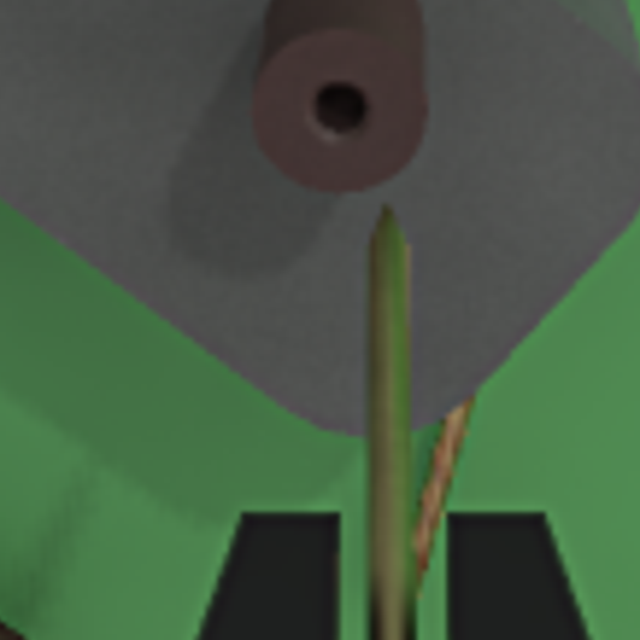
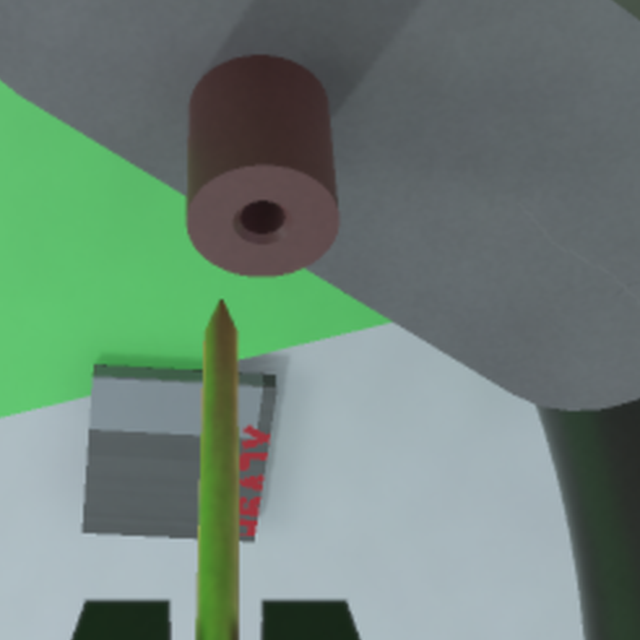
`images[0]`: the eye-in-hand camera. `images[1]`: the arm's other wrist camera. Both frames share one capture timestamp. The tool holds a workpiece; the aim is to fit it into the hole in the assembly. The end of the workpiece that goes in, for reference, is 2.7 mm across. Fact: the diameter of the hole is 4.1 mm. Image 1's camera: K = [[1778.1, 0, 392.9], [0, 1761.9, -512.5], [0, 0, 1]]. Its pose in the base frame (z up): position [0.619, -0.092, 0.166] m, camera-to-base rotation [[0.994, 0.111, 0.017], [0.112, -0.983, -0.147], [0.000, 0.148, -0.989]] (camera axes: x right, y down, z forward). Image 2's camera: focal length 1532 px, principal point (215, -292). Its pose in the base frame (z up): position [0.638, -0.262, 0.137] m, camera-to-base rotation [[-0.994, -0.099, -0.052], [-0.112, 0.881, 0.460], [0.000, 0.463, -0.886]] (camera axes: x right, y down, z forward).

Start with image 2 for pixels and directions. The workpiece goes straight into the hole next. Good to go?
No. Tilt the workpiece's tail end 10 degrees to the far side, pivoting on its leading end. Shift the workpiece 3.6 mm right and 1.9 mm to the far side. Then guide it straight in.

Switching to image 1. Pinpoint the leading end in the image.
(387, 205)

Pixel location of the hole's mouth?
(339, 112)

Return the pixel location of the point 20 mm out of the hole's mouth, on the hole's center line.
(330, 263)

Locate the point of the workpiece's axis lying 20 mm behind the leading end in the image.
(389, 438)

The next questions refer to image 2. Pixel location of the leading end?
(221, 300)

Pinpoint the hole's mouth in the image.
(262, 222)

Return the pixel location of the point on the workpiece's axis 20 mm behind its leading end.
(219, 493)

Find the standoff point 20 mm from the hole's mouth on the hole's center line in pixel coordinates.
(269, 421)

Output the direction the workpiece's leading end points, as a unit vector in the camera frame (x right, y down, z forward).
[0.01, -0.30, 0.96]

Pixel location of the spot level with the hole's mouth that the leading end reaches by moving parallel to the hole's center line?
(221, 207)

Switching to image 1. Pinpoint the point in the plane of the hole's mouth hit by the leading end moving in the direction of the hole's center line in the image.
(387, 133)

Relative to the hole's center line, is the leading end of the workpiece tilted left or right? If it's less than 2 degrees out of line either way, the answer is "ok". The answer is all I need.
ok

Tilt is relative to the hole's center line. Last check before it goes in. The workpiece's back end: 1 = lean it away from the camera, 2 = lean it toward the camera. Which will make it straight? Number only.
2

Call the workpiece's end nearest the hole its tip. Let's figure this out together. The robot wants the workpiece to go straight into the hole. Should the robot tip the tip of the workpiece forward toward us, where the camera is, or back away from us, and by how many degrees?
Back away from us, 10 degrees.
